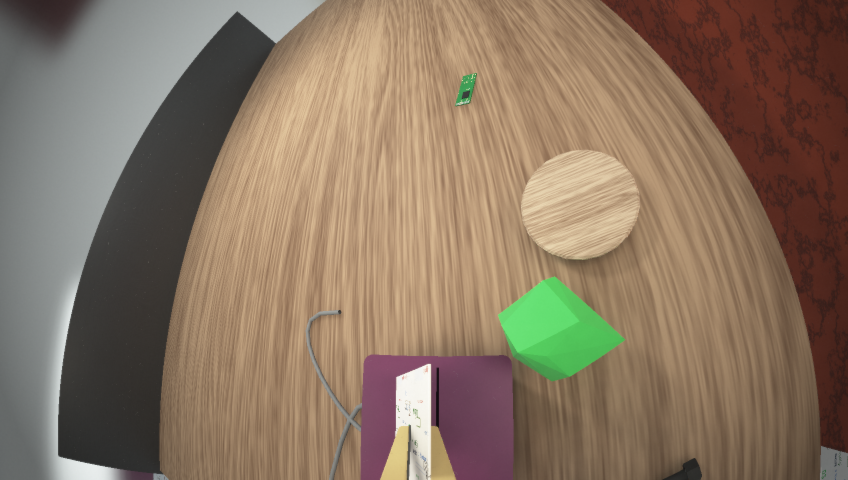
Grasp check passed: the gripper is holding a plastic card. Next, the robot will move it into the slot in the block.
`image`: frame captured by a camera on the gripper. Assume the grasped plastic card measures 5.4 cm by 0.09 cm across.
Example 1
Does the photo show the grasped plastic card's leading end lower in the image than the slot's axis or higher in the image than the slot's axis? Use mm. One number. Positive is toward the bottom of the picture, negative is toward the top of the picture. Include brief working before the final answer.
Tip at (396, 421), slot at (437, 411)
Gap along the axis ≈ 2.6 mm
Pushed straight in, it lands at (396, 420)
Its miss has a component of 9.4 px toward the bottom of the picture
Scale that way ≈ 1.61 px/mm
Offset = 9.4 / 1.61 = 5.8 mm
So: 5.8
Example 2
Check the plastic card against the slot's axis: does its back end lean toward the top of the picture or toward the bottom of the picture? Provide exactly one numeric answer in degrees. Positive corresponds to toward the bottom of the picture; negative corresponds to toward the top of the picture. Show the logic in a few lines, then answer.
Tip at (396, 421)
50 mm back along its center line: (411, 429)
If it were straight, that would be at (390, 431)
The difference has a component of 2.1 px toward the top of the picture
At about 2.14 px/mm, that's 2.1 / 2.14 = 1.0 mm
Its back end leans asin(1.0 / 50) = 1° that way, so its tip points toward the bottom of the picture
So: -1
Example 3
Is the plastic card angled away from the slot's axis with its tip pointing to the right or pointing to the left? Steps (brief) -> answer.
Tip at (396, 421)
50 mm back along its center line: (411, 429)
If it were straight, that would be at (390, 431)
The difference has a component of 20.6 px to the right
At about 2.29 px/mm, that's 20.6 / 2.29 = 9.0 mm
Its back end leans asin(9.0 / 50) = 10° that way, so its tip points to the left
So: left
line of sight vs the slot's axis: 5 deg
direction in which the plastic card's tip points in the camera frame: [-0.21, 0.45, 0.87]
